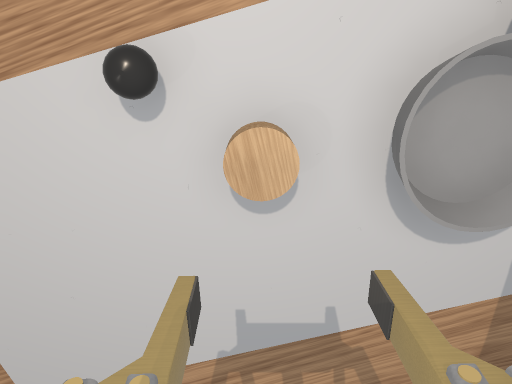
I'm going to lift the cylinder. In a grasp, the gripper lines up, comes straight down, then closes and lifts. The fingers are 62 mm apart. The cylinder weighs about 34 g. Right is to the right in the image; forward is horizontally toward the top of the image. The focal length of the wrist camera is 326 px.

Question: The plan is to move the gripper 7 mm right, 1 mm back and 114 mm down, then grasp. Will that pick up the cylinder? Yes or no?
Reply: No

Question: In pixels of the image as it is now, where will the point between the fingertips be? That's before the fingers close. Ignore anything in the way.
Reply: (279, 187)
